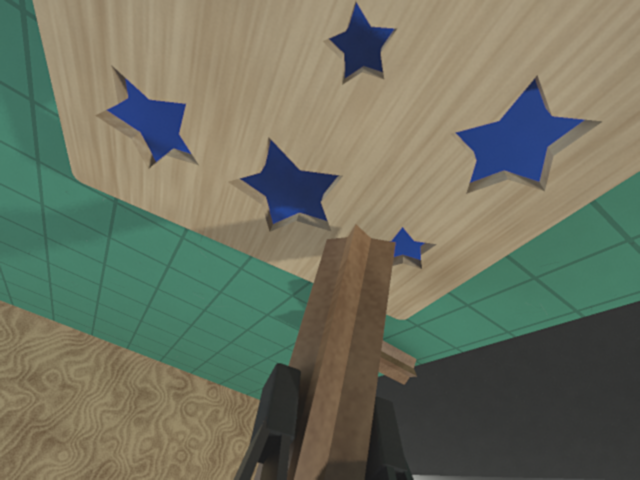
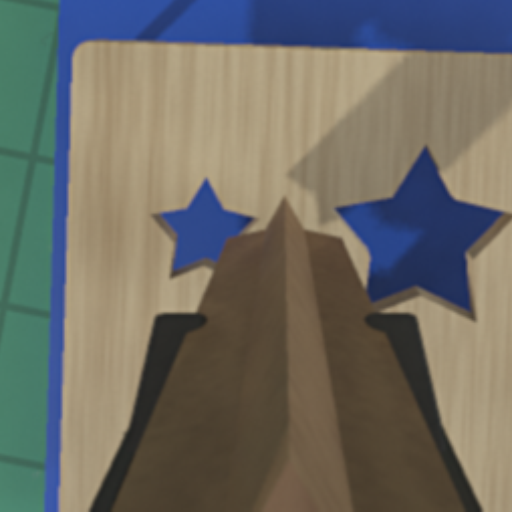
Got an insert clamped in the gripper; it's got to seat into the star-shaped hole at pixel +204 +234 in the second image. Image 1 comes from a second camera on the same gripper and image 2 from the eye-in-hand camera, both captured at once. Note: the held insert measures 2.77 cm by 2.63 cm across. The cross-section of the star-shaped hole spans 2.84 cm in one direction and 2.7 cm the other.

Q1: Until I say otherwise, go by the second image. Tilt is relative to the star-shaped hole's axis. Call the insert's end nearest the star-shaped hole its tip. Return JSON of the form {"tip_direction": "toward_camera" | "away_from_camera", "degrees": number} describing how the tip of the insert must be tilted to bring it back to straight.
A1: {"tip_direction": "toward_camera", "degrees": 8.4}
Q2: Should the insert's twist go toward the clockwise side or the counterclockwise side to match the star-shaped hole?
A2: clockwise
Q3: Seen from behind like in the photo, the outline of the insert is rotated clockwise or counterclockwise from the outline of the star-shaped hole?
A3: counterclockwise
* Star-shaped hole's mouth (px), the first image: (402, 251)
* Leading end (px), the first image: (361, 247)
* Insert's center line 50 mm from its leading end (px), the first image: (333, 377)
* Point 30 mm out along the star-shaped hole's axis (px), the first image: (402, 309)
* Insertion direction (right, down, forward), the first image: [0.17, -0.70, 0.69]
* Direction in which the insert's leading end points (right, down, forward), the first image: [0.23, -0.78, 0.58]
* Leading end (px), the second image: (284, 257)
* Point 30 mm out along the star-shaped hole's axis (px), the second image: (185, 287)
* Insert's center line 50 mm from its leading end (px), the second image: (285, 336)
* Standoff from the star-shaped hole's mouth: 10 mm
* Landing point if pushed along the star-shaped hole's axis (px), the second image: (284, 241)
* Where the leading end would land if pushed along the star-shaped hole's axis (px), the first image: (363, 230)
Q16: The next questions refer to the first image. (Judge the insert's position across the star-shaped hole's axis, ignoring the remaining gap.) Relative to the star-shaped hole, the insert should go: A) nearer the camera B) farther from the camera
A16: B
